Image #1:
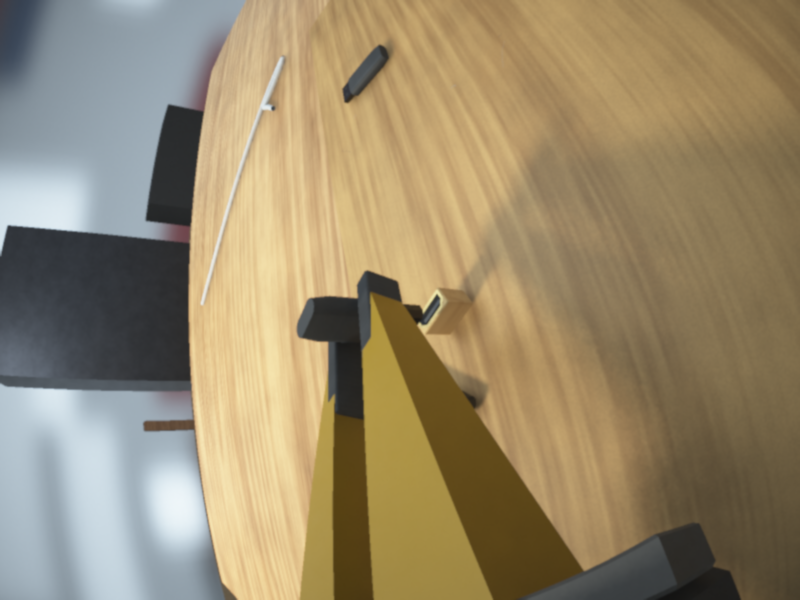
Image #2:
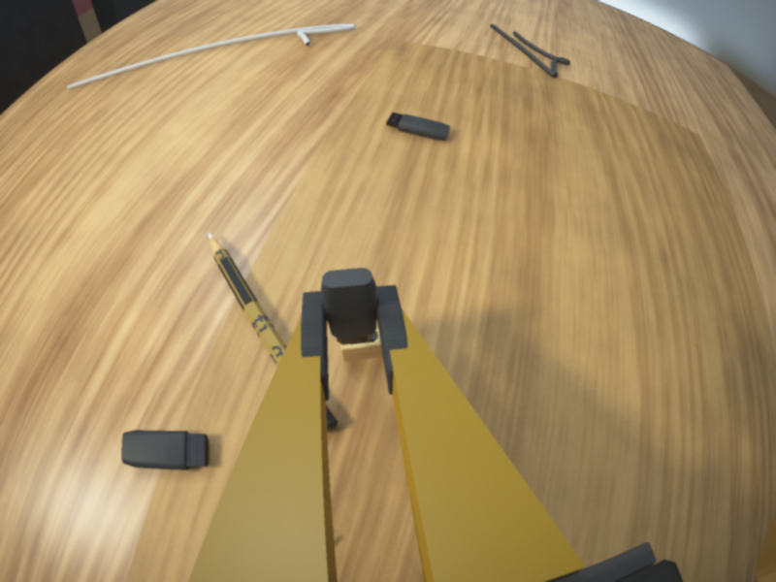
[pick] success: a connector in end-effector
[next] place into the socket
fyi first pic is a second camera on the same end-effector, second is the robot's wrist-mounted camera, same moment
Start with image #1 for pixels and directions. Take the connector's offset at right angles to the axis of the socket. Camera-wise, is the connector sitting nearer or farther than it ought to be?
nearer

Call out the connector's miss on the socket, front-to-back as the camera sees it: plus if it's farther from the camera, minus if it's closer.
-1 mm

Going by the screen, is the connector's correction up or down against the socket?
The correction is up on the screen.

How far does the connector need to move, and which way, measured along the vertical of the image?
5 mm toward the top

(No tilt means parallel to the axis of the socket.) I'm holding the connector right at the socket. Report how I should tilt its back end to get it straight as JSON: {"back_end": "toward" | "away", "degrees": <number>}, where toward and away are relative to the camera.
{"back_end": "toward", "degrees": 2.1}
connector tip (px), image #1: (413, 323)
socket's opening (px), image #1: (430, 311)
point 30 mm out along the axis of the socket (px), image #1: (364, 307)
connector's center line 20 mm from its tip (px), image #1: (366, 321)
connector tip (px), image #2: (354, 338)
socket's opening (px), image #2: (361, 338)
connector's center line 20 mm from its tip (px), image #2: (351, 314)
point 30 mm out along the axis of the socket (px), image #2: (359, 303)
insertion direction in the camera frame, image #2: [-0.04, 0.51, 0.86]
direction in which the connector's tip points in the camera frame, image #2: [-0.02, 0.53, 0.85]
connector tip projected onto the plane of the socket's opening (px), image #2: (355, 347)
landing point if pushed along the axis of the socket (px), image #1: (431, 324)
